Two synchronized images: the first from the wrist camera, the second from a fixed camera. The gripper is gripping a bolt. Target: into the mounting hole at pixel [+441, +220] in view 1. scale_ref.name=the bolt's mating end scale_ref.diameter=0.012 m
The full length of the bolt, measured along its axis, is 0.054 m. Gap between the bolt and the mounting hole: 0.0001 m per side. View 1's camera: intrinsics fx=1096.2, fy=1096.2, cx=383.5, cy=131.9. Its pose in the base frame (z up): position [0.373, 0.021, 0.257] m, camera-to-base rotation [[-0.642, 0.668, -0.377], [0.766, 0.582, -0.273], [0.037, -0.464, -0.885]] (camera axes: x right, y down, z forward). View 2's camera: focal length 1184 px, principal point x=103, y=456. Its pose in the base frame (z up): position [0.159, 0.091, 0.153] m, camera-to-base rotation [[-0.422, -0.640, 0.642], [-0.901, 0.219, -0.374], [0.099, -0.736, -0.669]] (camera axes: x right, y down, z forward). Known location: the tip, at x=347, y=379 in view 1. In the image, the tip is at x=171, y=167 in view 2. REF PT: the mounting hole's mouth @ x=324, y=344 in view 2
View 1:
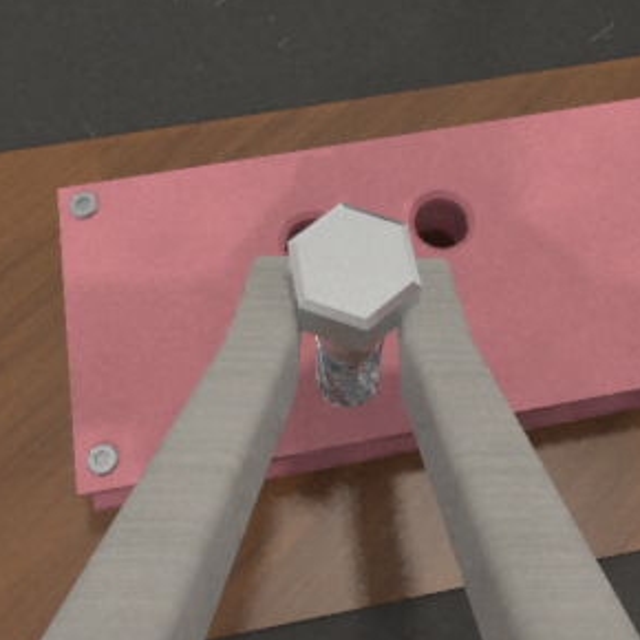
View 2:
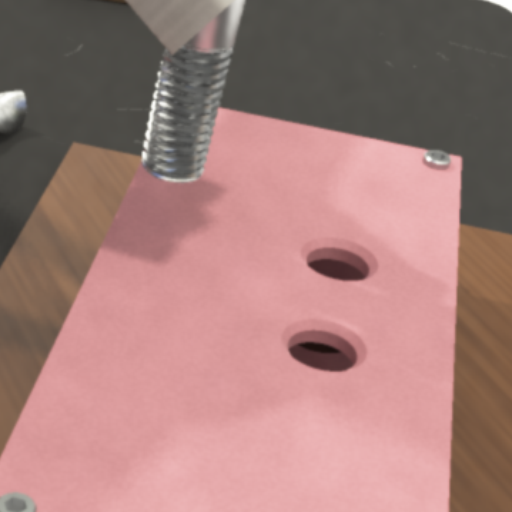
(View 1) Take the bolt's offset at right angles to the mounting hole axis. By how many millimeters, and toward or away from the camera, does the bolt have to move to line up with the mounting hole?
41.3 mm away from the camera.

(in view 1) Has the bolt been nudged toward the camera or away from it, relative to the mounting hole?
Toward it

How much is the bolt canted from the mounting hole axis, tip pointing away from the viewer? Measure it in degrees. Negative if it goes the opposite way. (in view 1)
-3.9

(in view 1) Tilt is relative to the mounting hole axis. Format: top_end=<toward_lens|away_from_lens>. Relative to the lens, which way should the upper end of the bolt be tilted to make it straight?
top_end=toward_lens

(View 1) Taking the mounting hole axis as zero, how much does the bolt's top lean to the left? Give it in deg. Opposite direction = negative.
0.0

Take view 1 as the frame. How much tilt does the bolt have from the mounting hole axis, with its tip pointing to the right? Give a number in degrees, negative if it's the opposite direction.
0.0

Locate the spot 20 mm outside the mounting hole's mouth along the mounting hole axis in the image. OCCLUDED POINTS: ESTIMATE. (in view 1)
x=450, y=182

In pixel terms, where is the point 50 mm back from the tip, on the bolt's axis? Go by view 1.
x=353, y=272

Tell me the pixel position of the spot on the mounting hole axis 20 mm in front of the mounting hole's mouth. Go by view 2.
x=351, y=245

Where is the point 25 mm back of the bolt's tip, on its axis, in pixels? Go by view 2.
x=200, y=39

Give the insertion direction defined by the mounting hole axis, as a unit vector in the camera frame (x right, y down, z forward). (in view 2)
[-0.10, 0.74, 0.67]

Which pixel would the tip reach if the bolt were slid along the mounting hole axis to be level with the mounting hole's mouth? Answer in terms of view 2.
x=163, y=224

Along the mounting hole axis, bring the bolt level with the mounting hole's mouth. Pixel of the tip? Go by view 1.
x=347, y=395
